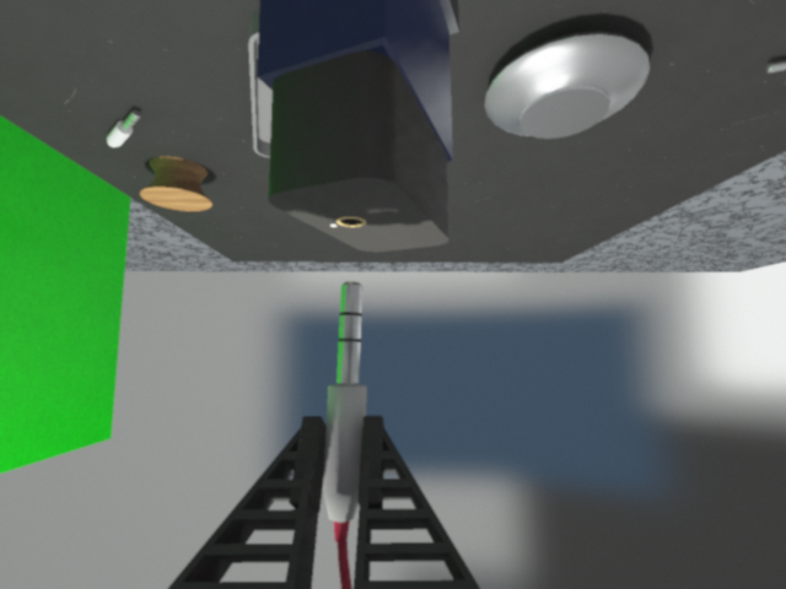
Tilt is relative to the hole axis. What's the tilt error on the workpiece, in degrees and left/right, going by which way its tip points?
2° right

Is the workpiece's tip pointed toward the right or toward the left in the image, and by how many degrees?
Toward the right, 2°

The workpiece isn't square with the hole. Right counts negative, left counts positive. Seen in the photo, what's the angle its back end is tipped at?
2°
